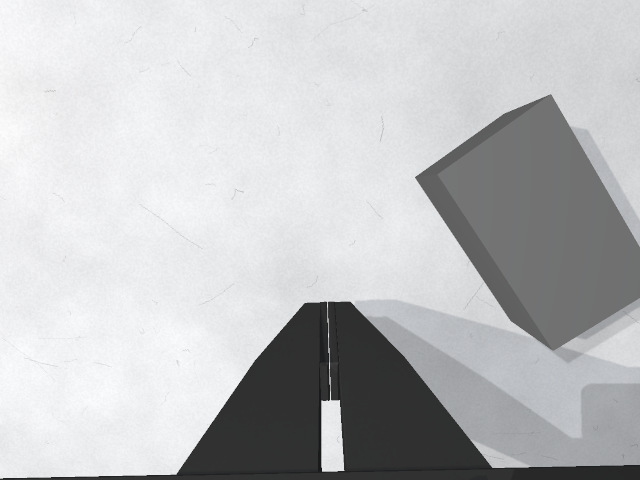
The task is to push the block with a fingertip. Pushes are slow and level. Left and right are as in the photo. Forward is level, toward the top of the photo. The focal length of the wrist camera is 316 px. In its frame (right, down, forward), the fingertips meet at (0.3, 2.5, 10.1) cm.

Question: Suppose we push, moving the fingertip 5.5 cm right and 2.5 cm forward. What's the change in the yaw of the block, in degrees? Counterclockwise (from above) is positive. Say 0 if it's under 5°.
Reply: 0

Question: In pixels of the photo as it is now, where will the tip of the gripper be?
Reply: (508, 239)

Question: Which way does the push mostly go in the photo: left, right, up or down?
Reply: right

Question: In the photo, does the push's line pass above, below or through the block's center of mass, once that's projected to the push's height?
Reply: Through it
